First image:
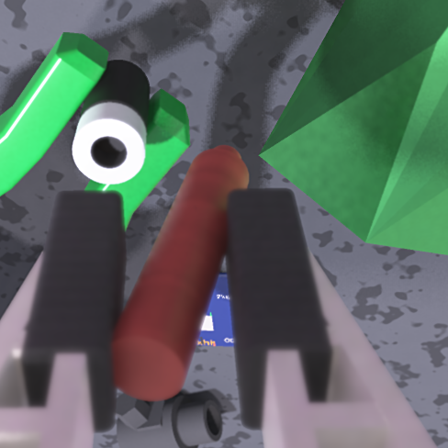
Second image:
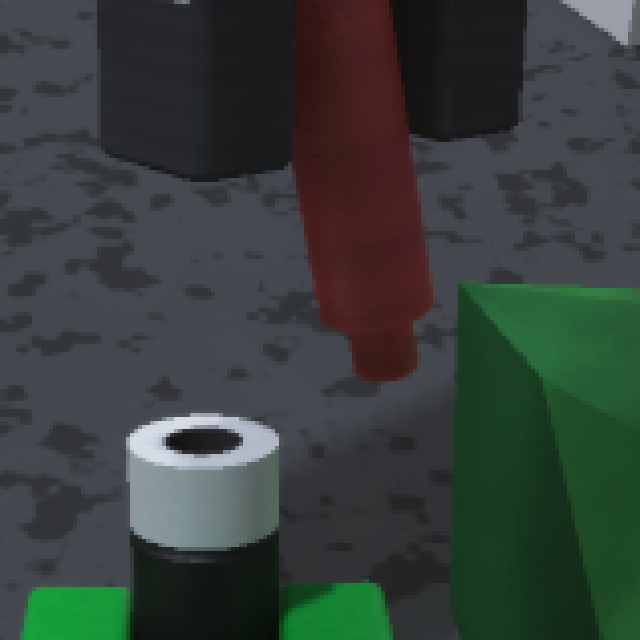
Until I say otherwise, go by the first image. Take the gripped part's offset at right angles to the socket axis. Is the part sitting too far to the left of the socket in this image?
No
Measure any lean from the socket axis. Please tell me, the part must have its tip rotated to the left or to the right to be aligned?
To the left.
